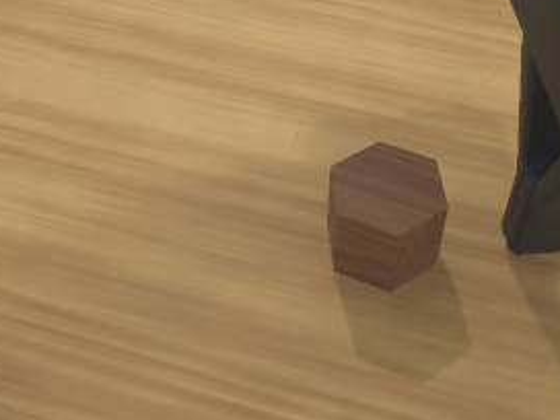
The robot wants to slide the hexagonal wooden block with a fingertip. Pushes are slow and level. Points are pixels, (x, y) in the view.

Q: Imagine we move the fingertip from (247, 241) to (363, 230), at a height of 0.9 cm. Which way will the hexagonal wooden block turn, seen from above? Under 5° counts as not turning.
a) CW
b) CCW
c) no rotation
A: c
